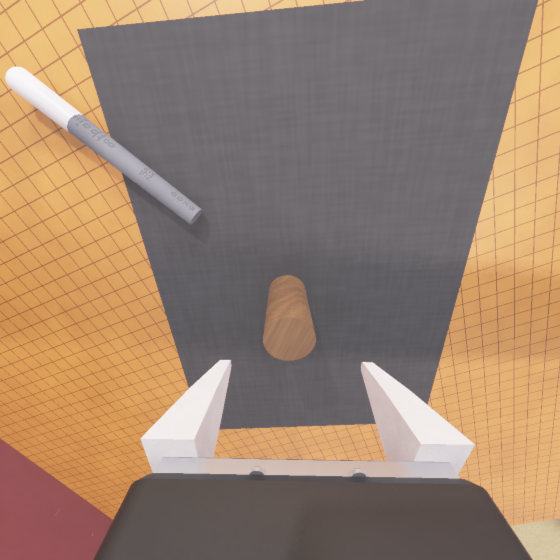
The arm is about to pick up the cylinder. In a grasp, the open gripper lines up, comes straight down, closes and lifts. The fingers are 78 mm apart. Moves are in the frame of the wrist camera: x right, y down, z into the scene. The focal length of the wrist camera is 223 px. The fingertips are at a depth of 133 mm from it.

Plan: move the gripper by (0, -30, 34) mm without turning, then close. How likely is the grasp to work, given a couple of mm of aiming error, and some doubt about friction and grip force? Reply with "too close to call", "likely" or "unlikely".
likely

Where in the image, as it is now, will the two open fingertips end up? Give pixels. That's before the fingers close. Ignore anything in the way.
(241, 305) and (344, 307)

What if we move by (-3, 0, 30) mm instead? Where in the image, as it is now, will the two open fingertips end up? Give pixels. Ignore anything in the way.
(236, 347) and (342, 349)

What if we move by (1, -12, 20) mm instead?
(238, 334) and (351, 336)
